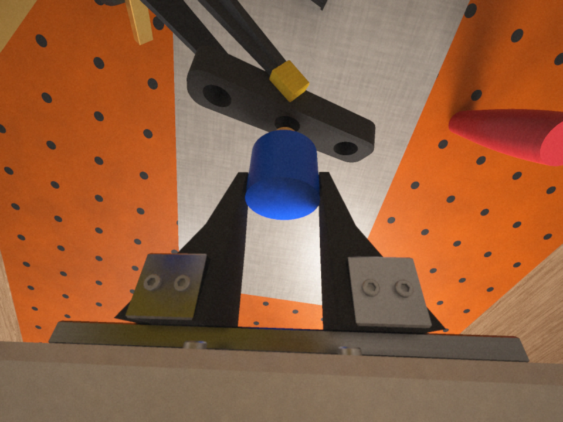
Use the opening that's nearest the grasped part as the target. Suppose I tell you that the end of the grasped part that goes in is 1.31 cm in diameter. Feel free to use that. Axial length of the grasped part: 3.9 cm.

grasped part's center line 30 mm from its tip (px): [283, 184]
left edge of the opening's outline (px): [274, 122]
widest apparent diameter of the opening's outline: 26 px
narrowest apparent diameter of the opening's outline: 17 px
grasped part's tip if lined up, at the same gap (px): [284, 140]
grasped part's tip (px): [285, 137]
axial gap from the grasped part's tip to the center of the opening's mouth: 9 mm
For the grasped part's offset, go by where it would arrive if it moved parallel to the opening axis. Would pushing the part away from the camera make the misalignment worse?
No
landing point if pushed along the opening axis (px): [288, 121]
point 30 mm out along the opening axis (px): [276, 176]
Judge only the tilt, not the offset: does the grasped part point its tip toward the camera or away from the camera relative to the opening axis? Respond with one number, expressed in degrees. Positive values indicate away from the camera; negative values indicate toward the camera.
+16
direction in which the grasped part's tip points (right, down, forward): [0.04, -0.85, 0.53]
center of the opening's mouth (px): [287, 125]
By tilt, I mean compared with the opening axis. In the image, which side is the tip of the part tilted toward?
Left
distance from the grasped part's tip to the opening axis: 3 mm
